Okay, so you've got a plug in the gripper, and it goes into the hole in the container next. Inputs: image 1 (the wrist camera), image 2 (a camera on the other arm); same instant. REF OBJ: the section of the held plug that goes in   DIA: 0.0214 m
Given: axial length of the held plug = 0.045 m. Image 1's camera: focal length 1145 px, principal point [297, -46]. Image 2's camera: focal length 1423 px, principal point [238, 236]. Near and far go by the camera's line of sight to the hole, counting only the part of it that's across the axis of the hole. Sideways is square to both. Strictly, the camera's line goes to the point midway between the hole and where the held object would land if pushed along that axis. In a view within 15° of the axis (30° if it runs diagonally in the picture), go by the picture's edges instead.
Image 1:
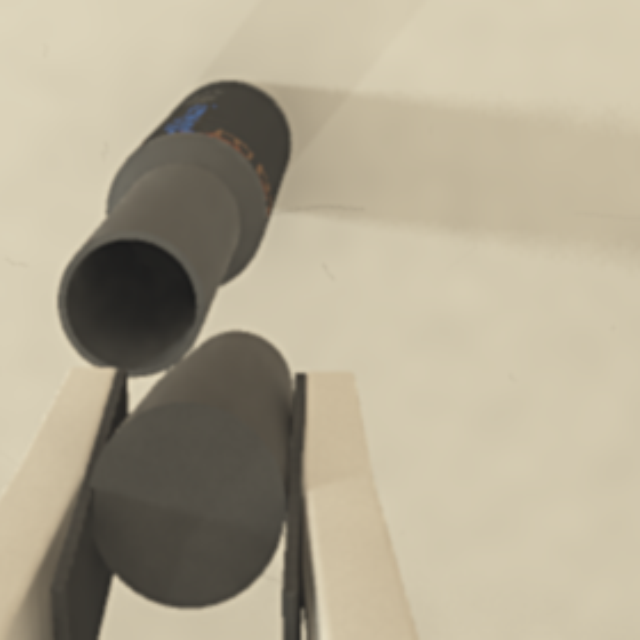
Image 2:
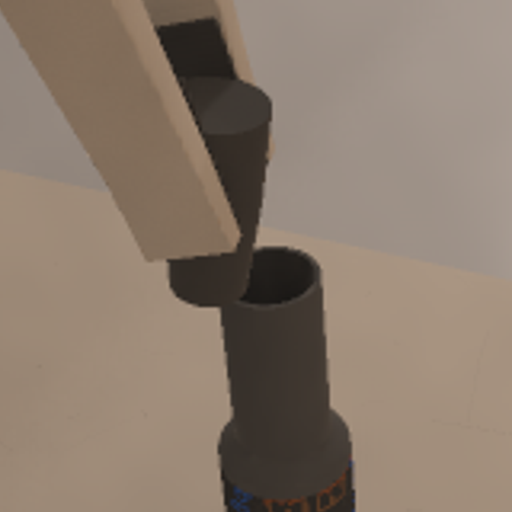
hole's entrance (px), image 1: [130, 304]
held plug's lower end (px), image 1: [237, 387]
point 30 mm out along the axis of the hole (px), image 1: [83, 382]
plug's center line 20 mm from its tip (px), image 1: [218, 430]
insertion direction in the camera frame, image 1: [0.07, -0.05, 1.00]
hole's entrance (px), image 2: [268, 276]
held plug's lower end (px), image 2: [208, 282]
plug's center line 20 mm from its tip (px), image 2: [211, 208]
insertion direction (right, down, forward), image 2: [0.09, 0.82, 0.57]
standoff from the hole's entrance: 11.3 mm
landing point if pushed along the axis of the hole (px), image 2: [213, 323]
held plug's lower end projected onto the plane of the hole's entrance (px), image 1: [245, 358]
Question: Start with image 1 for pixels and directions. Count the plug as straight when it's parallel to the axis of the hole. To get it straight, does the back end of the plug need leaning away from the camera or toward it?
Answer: Away from the camera
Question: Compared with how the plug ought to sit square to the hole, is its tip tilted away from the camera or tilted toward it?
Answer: Away from the camera
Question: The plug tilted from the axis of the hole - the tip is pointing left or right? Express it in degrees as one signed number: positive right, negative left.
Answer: 3
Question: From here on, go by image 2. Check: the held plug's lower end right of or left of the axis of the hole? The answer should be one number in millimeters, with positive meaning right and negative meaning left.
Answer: -13.8
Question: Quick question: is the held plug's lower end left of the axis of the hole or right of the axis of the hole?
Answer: left
